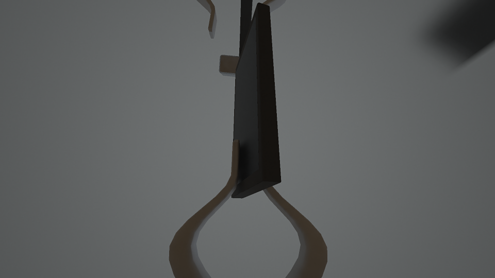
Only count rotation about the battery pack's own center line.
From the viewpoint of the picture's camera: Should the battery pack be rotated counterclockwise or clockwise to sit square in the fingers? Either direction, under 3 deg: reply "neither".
Counterclockwise

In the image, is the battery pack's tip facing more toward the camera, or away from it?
Away

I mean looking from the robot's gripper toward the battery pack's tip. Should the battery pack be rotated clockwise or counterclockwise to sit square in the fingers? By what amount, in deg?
17 deg counterclockwise

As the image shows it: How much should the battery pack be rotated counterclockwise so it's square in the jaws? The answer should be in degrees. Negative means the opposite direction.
+17
